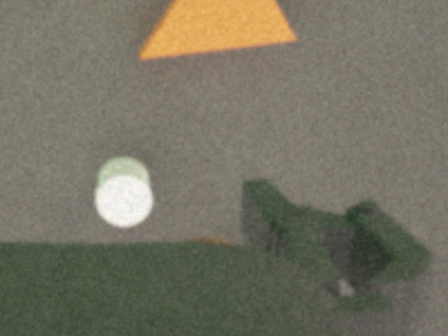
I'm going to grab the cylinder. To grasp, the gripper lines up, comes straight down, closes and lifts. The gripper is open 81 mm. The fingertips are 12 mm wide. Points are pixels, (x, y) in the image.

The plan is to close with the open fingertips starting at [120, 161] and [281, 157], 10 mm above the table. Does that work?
No
